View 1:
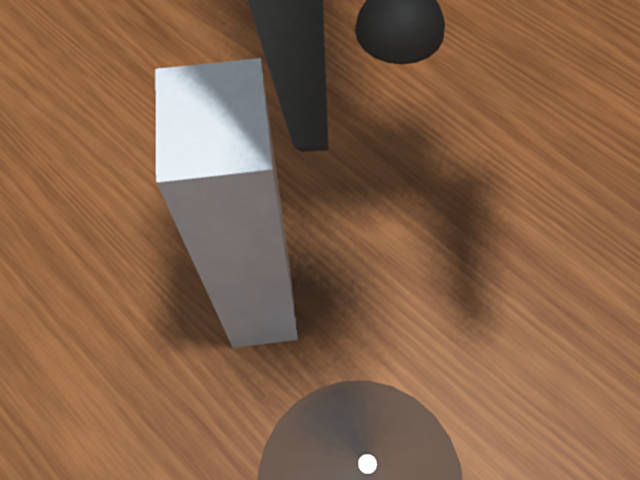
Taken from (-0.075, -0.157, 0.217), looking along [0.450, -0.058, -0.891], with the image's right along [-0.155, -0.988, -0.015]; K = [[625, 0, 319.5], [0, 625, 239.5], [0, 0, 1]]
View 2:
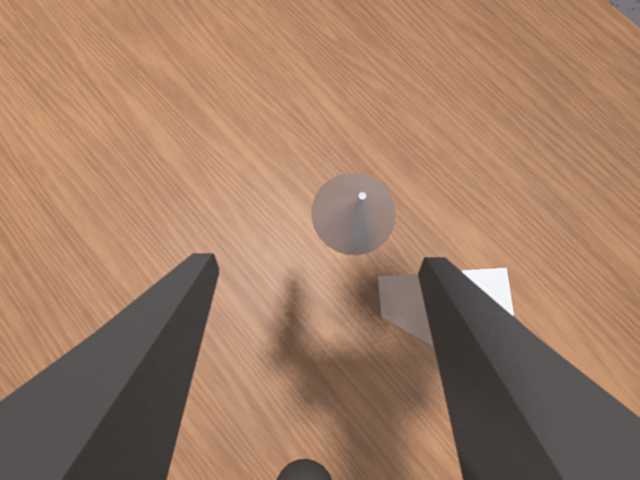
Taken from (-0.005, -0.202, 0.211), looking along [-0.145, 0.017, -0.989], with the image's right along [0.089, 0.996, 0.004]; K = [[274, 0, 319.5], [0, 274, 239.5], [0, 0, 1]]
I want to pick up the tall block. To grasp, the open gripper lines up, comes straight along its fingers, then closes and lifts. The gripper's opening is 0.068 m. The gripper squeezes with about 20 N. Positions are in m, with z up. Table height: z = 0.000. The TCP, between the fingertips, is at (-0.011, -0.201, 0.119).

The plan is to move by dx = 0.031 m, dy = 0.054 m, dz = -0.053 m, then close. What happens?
It's held firmly, and lifts cleanly.

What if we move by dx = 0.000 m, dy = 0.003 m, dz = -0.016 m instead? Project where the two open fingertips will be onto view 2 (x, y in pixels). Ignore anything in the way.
(240, 264) and (413, 266)

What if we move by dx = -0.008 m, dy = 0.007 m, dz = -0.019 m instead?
(250, 243) and (416, 245)
